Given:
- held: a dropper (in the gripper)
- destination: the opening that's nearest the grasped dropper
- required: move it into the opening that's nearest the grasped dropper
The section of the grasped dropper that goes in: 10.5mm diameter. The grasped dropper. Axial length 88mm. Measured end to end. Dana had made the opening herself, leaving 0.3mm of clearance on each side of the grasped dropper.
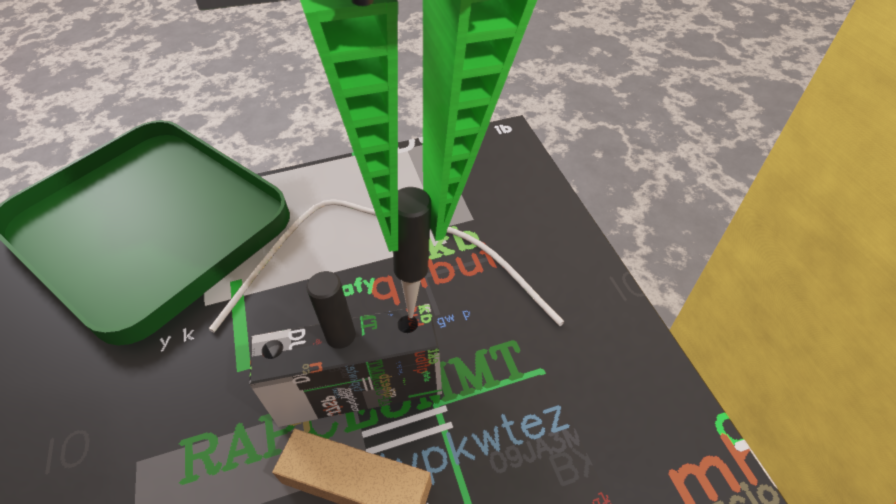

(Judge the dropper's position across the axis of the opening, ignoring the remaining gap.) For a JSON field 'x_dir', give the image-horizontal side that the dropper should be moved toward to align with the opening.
left
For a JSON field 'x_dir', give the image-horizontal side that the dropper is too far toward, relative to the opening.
right
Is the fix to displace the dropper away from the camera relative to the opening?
Yes
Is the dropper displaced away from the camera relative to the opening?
No
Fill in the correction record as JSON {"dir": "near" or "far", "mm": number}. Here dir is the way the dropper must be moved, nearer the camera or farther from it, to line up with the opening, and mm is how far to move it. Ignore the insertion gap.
{"dir": "far", "mm": 2}
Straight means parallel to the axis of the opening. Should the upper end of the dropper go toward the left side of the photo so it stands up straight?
Yes
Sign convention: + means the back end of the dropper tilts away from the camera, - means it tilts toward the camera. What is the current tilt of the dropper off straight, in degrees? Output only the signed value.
-4.0
